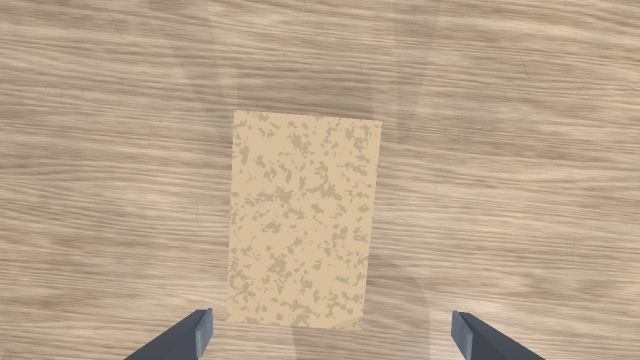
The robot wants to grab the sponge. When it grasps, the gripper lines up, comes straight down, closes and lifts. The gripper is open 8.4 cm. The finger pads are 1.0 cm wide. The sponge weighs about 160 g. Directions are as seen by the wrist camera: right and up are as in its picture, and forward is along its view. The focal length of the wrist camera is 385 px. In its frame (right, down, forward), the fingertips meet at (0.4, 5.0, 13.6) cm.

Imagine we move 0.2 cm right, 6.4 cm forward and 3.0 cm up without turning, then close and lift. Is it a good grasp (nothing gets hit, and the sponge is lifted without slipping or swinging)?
No

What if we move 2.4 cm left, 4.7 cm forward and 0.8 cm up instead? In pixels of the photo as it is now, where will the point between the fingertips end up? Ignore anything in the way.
(279, 268)

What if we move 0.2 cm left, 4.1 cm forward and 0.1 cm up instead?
(324, 287)

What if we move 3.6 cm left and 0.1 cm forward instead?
(231, 320)
